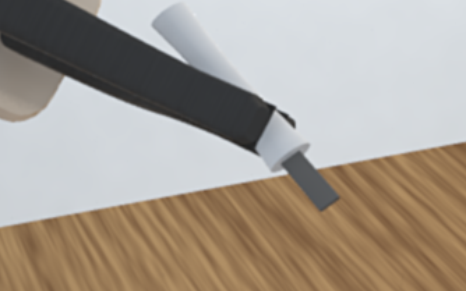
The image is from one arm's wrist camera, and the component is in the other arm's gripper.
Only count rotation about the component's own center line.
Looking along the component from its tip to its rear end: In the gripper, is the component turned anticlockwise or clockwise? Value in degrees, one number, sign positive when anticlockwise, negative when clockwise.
-19
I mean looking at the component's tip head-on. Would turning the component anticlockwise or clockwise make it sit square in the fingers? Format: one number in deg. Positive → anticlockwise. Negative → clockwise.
19
